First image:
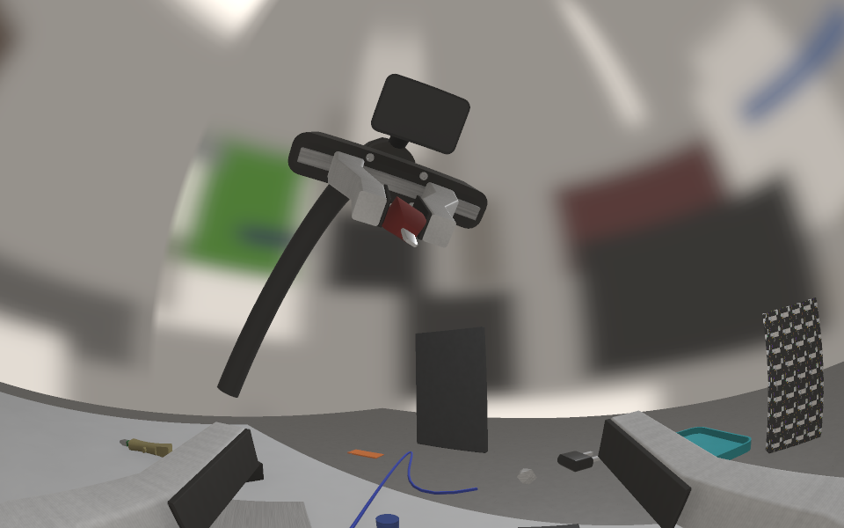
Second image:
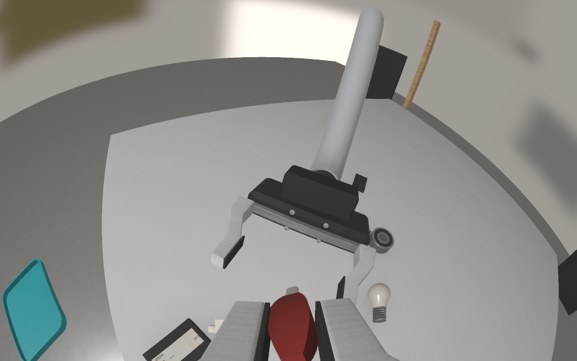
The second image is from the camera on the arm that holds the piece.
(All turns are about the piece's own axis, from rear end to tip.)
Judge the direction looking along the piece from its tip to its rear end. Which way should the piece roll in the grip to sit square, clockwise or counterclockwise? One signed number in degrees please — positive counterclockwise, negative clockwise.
15
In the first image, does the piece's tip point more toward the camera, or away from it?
Toward
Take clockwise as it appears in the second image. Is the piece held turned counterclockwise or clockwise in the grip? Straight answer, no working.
Counterclockwise
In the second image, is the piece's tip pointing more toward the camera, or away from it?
Away
